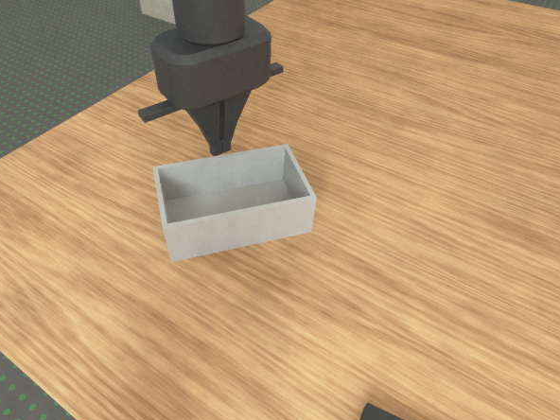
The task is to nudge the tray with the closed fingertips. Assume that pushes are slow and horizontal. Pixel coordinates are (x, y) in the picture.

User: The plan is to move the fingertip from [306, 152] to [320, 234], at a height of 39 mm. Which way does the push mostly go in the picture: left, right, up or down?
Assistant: down

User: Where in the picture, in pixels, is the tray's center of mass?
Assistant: [232, 203]

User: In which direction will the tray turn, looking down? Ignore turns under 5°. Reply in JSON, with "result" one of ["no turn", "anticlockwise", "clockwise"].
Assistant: {"result": "clockwise"}
